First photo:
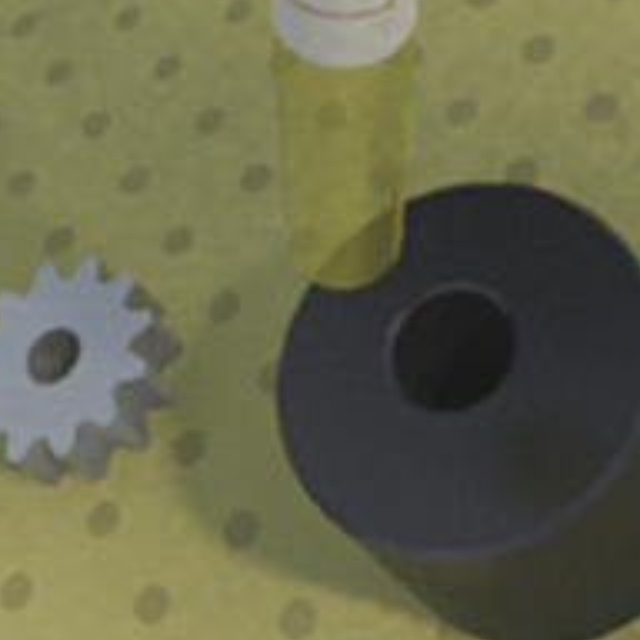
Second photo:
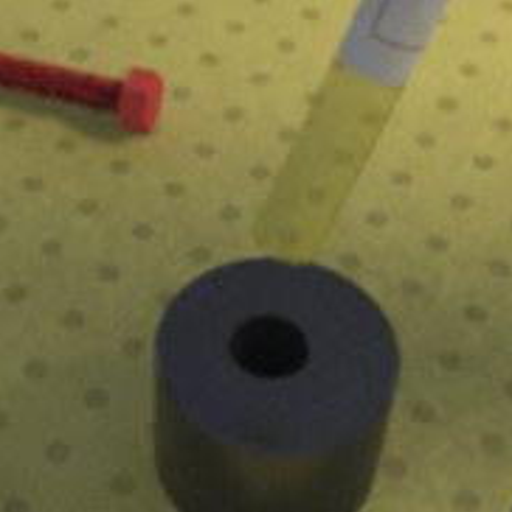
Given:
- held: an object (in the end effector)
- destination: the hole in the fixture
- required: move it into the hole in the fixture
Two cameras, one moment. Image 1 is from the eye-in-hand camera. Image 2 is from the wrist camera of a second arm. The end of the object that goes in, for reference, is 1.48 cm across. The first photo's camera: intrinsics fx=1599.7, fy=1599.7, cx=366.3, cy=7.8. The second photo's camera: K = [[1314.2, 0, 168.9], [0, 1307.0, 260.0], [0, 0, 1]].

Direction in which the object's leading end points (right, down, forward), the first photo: [-0.02, 0.63, 0.78]
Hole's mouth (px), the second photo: [269, 344]
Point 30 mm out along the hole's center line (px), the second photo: [279, 262]
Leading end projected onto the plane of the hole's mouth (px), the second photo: [269, 355]

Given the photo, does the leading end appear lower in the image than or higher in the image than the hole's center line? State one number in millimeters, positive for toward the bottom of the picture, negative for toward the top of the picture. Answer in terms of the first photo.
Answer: 3

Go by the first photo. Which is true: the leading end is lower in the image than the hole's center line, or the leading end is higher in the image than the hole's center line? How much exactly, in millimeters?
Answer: Lower, 3 mm
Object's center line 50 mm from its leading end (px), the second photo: [381, 47]
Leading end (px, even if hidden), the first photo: [341, 240]
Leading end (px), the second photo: [283, 244]

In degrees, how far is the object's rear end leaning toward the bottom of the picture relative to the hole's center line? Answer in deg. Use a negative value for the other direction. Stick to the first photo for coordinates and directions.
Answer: -2
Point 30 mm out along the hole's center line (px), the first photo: [380, 253]
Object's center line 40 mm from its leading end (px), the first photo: [343, 47]
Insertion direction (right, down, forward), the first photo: [0.35, 0.57, 0.75]

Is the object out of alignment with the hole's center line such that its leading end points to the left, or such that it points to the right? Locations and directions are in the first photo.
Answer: Left

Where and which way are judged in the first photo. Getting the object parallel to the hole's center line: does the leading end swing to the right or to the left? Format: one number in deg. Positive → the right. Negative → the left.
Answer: 21
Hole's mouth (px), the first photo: [450, 346]
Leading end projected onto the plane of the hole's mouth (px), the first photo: [440, 366]
